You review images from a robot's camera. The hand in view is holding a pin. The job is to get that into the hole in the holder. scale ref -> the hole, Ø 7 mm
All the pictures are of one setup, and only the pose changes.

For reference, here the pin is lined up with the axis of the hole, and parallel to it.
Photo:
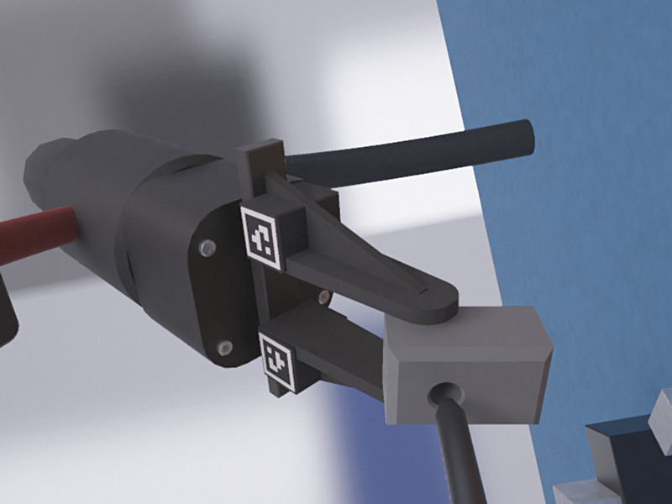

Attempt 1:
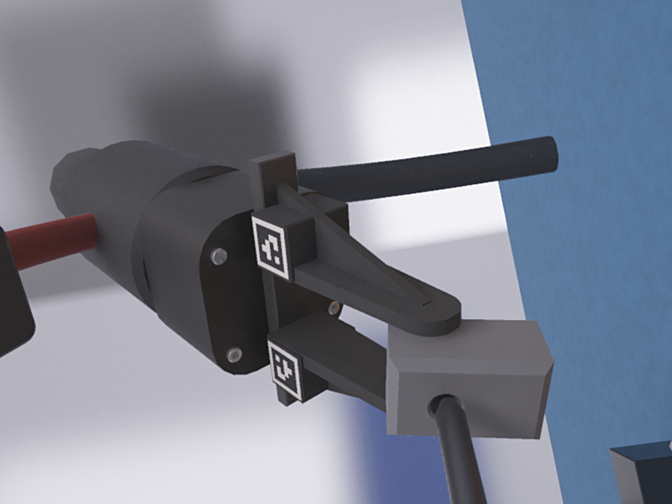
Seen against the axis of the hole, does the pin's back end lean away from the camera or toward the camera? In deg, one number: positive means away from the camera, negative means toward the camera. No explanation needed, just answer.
1.8

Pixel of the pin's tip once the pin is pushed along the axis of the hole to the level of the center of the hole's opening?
(446, 397)

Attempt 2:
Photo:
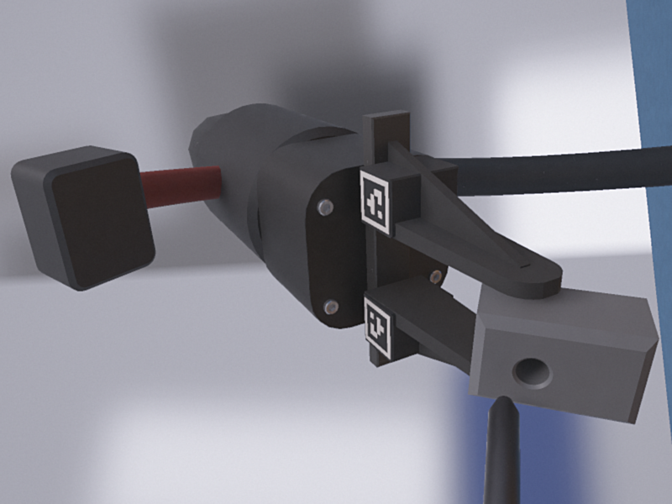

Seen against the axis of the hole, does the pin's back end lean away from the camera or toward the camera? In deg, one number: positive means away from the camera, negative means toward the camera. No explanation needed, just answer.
3.9

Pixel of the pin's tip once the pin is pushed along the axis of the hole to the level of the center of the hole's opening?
(505, 390)

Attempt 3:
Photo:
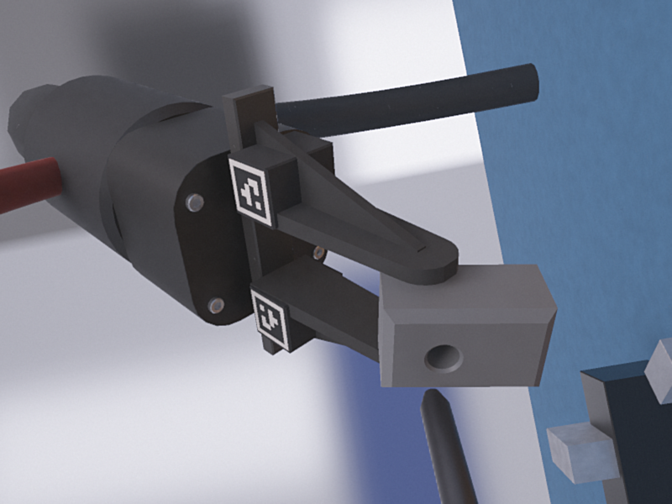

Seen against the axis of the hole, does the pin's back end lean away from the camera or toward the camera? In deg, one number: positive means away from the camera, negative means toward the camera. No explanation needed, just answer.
1.1

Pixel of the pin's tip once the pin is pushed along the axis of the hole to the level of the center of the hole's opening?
(430, 384)

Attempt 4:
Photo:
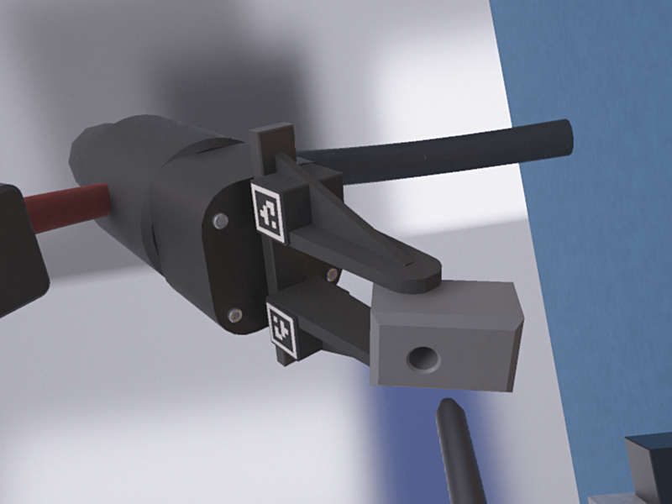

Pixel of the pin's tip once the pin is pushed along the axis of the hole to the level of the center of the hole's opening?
(443, 362)

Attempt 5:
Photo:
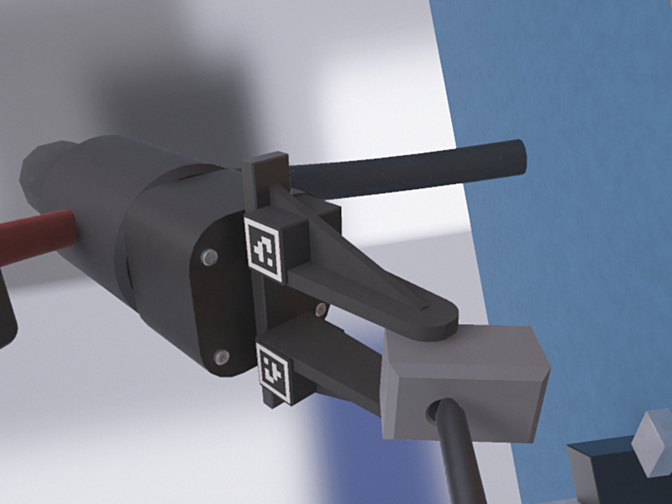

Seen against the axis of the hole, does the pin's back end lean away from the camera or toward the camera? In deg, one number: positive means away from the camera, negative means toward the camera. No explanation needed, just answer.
1.1

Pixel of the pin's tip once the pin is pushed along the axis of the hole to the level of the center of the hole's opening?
(446, 397)

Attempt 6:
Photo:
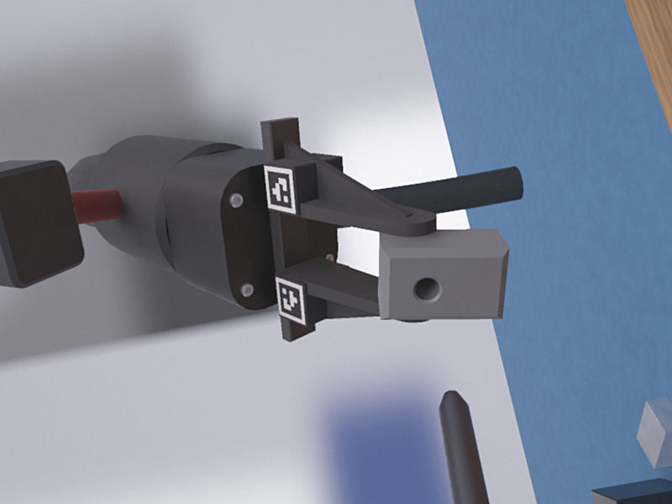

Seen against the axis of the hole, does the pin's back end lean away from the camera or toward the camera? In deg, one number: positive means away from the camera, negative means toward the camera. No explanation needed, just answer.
10.3

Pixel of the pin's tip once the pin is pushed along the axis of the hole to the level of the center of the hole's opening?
(426, 305)

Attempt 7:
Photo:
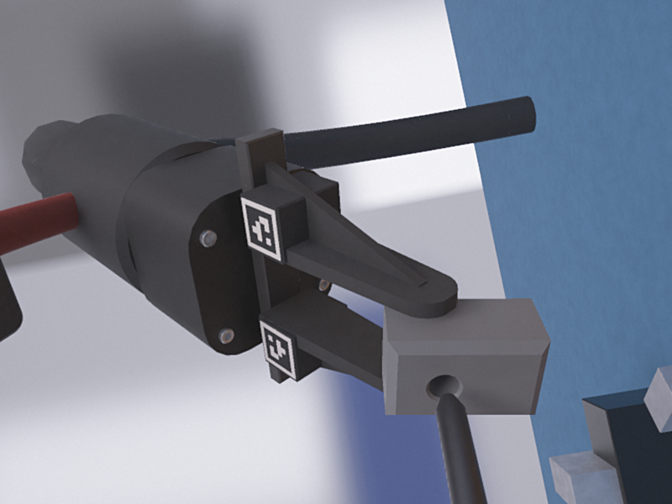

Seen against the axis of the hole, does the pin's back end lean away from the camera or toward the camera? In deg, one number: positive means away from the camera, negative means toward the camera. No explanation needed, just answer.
0.0

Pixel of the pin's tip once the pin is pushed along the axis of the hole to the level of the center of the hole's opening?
(444, 383)
